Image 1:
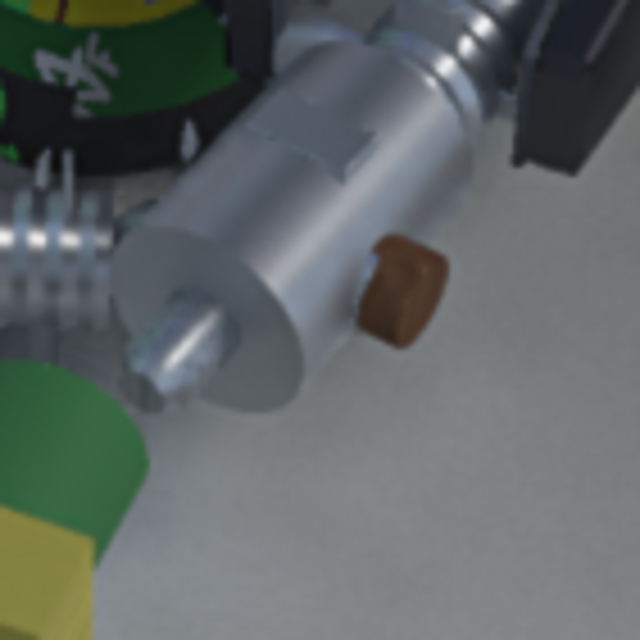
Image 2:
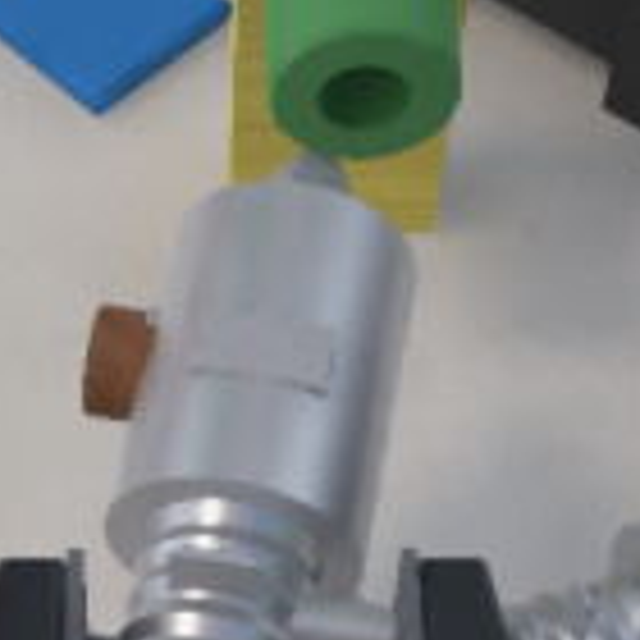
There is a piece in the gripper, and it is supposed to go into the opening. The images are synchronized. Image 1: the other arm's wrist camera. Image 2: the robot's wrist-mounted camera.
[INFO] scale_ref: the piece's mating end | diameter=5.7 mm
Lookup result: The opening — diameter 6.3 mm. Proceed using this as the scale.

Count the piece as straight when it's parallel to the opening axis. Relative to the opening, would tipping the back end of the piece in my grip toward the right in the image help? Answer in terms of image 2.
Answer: Yes
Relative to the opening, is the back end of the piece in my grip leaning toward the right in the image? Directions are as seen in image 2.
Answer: No
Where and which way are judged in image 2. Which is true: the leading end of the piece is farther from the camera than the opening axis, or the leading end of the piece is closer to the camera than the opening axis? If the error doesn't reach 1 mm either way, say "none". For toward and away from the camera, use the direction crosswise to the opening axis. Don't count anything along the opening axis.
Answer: none
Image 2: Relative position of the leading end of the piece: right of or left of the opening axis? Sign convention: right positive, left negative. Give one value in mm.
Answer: -3.4
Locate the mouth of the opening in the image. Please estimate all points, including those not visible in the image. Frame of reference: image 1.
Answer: x=59, y=429
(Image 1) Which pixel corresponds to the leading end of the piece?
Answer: x=140, y=391
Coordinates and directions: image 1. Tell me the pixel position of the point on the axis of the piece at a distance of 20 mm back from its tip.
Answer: x=304, y=213
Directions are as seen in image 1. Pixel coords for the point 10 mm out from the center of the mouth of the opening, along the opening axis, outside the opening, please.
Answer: x=120, y=325
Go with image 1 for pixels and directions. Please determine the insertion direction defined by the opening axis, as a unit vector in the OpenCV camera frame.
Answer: [-0.40, 0.72, -0.56]
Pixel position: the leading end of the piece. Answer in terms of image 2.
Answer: x=315, y=170
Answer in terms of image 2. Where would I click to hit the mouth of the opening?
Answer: x=364, y=98
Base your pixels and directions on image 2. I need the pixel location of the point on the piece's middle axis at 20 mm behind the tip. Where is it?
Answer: x=261, y=420
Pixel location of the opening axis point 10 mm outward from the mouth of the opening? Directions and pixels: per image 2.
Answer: x=370, y=218
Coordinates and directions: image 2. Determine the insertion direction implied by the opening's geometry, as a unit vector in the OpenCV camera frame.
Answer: [0.00, -0.88, 0.47]
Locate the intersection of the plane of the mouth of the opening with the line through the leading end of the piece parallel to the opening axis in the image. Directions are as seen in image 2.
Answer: x=313, y=104
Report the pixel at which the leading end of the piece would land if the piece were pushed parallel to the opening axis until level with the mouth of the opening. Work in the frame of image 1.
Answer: x=107, y=451
